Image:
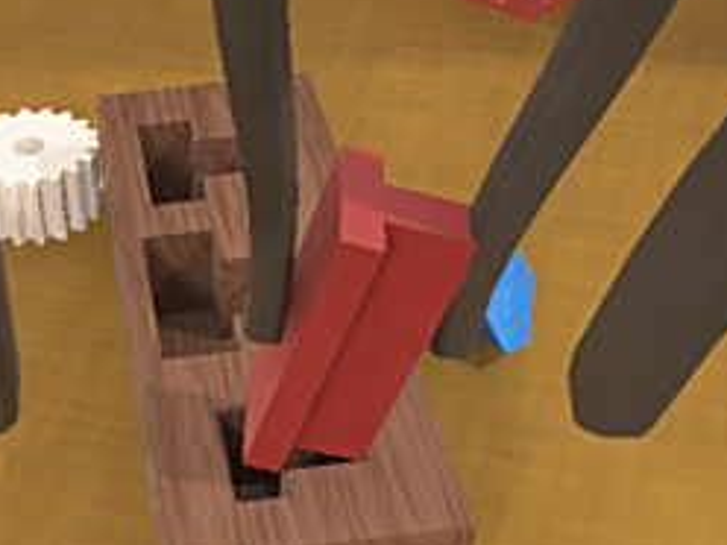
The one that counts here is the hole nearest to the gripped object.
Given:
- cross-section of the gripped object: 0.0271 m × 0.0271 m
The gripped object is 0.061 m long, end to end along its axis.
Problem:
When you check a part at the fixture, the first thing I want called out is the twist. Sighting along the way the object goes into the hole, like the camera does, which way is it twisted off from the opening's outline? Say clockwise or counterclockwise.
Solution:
clockwise
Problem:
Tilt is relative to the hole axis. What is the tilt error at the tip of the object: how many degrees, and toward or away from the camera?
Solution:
5° away from the camera
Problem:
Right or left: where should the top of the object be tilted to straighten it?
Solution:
left
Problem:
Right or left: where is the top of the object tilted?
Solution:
right
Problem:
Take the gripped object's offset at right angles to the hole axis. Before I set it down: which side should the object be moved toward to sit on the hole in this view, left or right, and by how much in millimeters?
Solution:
Left, 3 millimeters
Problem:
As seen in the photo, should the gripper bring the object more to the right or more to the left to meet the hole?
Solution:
It should bring it more to the left.
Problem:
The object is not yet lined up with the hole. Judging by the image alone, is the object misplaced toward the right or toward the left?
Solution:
Toward the right
